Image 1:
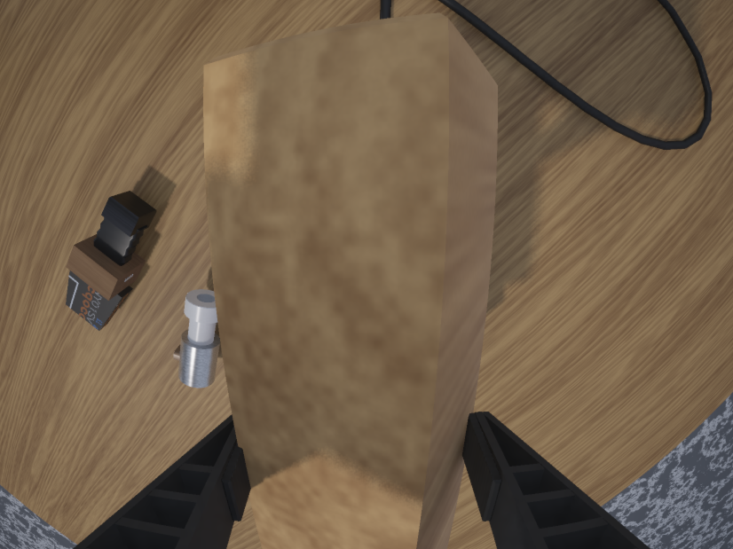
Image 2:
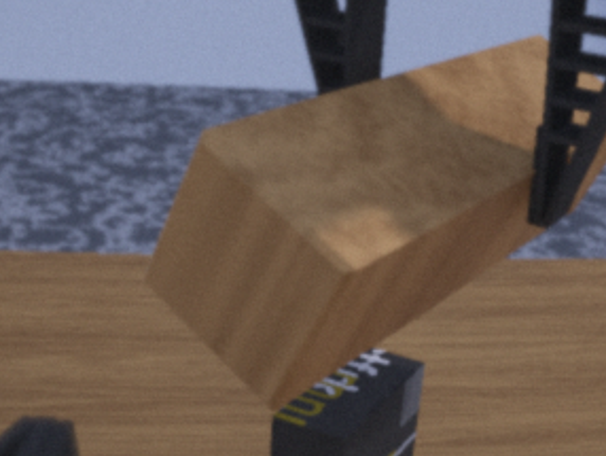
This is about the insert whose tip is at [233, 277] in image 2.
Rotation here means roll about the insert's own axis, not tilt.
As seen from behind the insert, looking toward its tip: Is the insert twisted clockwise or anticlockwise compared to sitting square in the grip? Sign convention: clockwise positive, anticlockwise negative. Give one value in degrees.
-26
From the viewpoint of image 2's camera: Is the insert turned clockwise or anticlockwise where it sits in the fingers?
clockwise
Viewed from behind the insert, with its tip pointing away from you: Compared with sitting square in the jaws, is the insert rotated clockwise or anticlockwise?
anticlockwise
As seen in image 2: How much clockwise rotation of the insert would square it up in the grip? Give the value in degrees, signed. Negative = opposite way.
-26
